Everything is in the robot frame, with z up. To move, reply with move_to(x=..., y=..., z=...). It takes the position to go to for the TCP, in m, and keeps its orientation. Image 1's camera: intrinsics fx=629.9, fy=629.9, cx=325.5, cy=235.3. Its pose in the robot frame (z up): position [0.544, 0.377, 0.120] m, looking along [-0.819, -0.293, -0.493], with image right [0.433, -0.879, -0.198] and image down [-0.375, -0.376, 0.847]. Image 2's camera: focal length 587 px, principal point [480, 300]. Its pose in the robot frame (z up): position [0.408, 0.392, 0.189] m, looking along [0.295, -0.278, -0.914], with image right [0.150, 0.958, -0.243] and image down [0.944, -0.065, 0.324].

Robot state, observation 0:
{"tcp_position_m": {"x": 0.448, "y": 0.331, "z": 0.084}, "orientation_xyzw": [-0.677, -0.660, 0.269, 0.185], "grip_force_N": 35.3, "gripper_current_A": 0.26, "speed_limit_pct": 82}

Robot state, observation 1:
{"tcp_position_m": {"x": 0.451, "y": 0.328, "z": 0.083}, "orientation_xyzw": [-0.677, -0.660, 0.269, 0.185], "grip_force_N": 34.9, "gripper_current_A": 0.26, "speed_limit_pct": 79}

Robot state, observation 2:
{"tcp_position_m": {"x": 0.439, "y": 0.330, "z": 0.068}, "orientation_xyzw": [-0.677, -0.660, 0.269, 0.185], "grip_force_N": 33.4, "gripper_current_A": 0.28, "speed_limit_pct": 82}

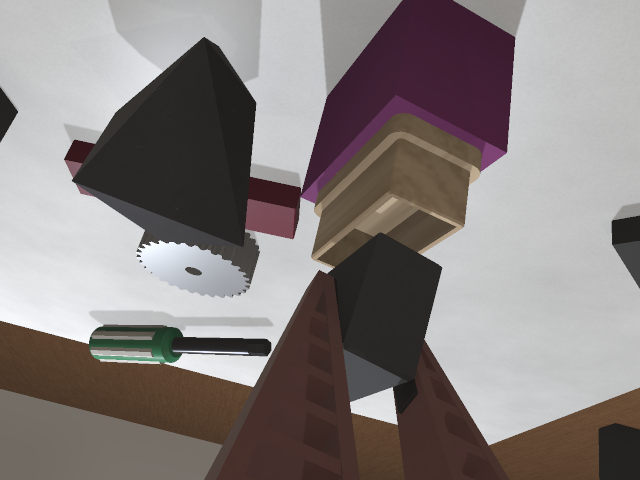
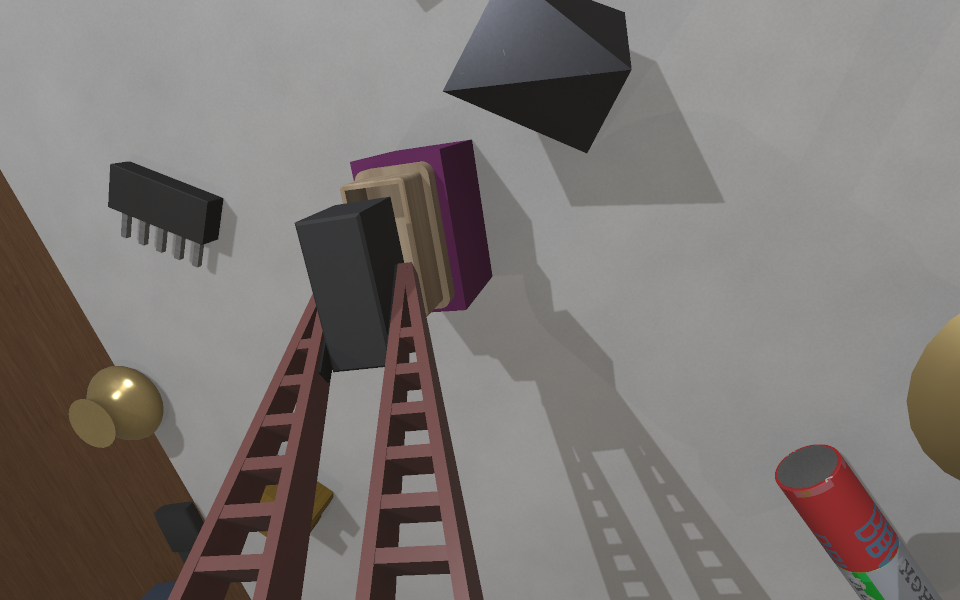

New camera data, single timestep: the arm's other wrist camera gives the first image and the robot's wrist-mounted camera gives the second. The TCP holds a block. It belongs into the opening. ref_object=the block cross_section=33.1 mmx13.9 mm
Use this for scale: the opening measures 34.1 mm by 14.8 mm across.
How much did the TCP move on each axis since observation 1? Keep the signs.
{"x": -0.012, "y": 0.002, "z": -0.015}
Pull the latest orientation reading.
[-0.677, -0.660, 0.269, 0.185]
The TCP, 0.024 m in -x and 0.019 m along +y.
move_to(x=0.415, y=0.349, z=0.068)
